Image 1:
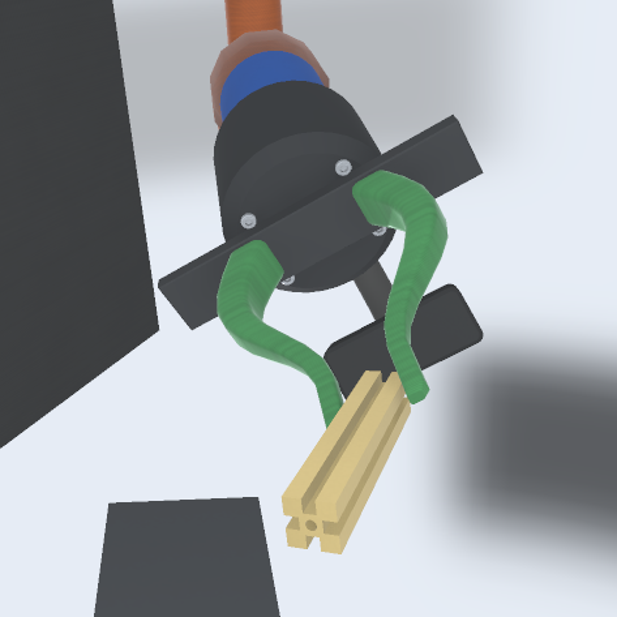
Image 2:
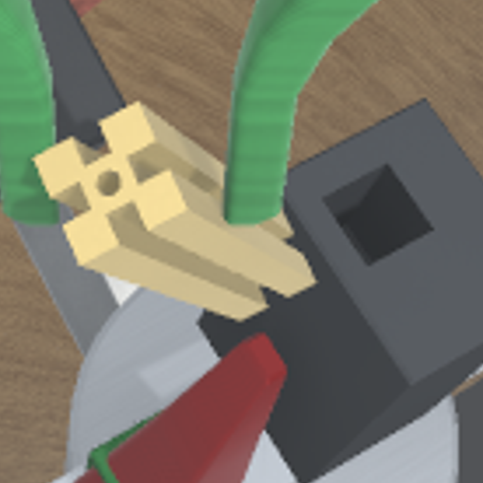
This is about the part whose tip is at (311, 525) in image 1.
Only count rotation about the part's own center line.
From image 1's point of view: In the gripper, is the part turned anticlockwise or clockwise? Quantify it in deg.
Clockwise, 24°
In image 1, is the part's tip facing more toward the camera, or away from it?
Toward
